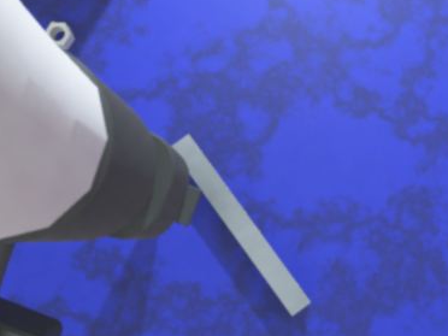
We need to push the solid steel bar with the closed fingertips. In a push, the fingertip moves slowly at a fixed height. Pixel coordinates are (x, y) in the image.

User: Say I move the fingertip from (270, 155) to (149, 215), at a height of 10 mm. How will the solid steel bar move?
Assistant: It slides, and turns counterclockwise by about 40° (seen from above).
